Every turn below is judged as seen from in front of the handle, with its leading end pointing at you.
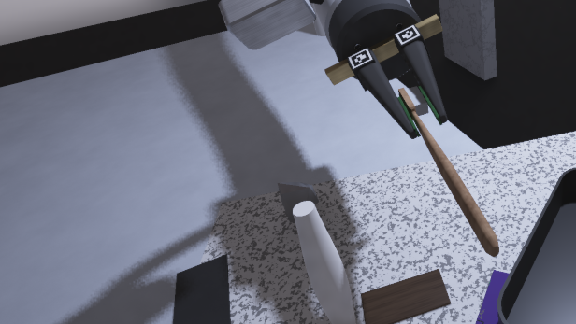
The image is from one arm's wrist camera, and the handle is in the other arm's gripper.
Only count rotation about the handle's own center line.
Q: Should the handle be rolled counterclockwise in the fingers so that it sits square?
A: Yes
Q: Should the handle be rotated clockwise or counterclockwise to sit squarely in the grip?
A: Counterclockwise
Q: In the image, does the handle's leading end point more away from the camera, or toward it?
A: Toward
